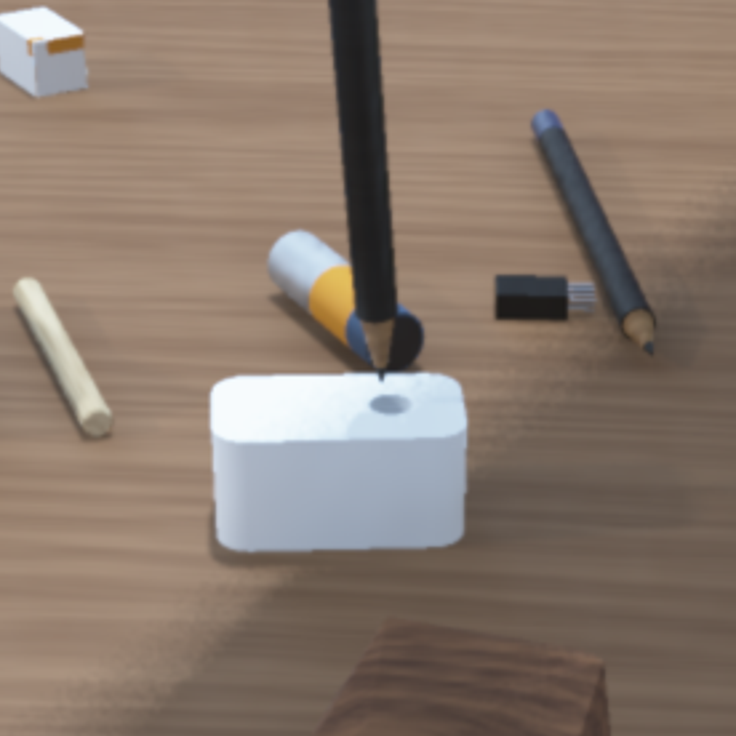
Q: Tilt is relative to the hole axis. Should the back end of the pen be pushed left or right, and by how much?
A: Right, 4°

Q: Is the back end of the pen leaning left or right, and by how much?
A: Left, 4°

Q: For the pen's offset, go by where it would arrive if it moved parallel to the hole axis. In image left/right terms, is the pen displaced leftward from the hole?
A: Yes

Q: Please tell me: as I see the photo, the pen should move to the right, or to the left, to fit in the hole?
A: To the right

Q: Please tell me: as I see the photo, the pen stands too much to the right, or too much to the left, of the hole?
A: Too much to the left

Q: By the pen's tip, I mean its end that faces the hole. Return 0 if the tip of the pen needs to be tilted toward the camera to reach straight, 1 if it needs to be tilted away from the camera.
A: 0

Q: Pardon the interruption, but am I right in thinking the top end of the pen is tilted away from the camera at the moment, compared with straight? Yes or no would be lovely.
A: No

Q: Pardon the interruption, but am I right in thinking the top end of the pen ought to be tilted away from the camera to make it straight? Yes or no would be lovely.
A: Yes
